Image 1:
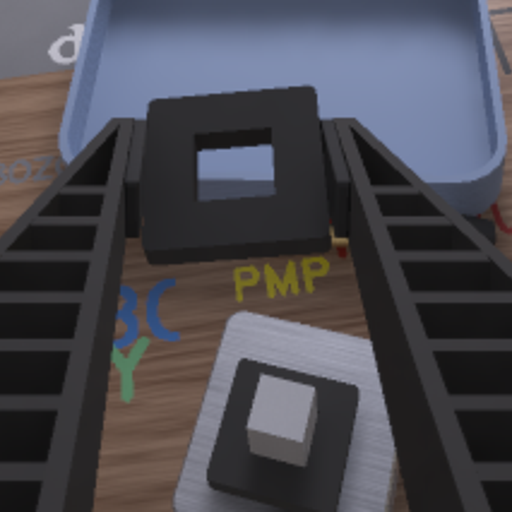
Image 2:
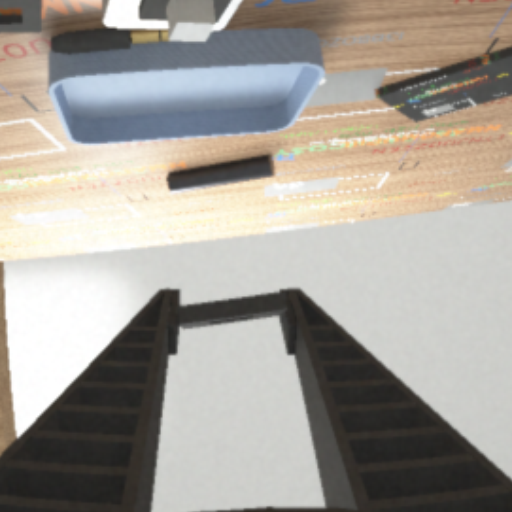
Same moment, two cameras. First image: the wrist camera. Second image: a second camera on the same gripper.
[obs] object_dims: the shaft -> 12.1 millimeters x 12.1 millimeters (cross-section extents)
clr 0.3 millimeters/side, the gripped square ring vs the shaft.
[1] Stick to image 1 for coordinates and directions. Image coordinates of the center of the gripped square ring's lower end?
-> [236, 180]
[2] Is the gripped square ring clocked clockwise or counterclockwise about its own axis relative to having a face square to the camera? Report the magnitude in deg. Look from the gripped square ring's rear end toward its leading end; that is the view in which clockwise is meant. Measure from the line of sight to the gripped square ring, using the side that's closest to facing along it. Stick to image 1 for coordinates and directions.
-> clockwise, 9 deg
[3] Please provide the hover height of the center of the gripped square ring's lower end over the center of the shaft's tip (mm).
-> 84 mm
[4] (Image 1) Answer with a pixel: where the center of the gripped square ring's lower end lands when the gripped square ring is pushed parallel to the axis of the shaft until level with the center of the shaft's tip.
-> [268, 417]
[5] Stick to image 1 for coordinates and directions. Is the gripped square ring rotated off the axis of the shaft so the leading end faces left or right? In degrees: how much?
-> right, 2 deg
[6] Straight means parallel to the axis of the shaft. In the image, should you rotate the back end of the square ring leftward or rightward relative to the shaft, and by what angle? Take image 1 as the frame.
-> Rightward, 2°
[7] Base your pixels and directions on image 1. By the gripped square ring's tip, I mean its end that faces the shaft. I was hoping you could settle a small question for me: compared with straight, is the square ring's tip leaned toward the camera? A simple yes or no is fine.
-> No
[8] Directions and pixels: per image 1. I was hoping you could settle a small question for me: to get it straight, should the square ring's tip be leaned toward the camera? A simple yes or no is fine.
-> Yes
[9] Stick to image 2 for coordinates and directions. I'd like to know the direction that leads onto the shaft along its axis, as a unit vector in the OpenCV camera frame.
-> [-0.10, -0.97, 0.24]
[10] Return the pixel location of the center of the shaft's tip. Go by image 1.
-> [281, 407]
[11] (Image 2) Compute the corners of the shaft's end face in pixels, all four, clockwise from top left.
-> [177, 22], [215, 24], [204, 42], [168, 40]
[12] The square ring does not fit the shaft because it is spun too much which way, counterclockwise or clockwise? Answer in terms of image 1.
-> counterclockwise
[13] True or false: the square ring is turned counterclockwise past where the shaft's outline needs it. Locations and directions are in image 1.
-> True
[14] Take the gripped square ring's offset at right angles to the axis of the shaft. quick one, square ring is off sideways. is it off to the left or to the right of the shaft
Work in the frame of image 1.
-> to the left
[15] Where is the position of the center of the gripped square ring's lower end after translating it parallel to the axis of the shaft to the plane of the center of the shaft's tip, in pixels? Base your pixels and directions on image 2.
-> [200, 28]
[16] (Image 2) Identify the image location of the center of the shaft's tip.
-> [191, 32]
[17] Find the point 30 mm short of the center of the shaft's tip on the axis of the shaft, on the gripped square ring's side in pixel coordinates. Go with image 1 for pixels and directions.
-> [273, 336]
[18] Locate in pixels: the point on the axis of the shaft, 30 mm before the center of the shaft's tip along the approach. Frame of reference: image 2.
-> [200, 121]
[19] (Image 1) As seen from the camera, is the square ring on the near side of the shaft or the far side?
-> near
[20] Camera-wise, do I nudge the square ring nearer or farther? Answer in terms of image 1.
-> farther
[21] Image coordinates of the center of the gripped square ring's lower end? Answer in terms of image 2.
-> [229, 303]
